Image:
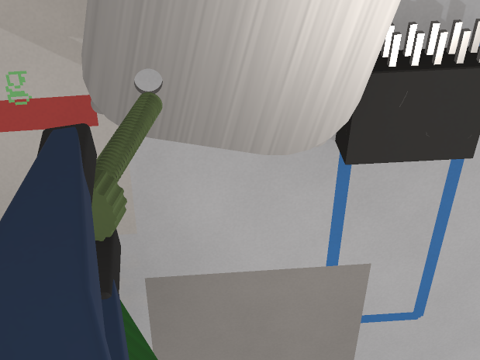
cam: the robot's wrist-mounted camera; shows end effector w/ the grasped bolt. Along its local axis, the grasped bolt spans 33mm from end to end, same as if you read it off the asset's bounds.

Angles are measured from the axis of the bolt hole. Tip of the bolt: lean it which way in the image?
Left
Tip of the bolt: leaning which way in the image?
Right
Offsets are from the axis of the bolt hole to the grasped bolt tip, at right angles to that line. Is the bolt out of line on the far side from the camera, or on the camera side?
On the camera side, 2.6 mm.
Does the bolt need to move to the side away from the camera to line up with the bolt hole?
Yes
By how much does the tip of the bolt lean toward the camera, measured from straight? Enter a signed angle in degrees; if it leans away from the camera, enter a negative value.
3°
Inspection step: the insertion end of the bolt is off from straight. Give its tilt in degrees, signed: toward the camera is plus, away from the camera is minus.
3°
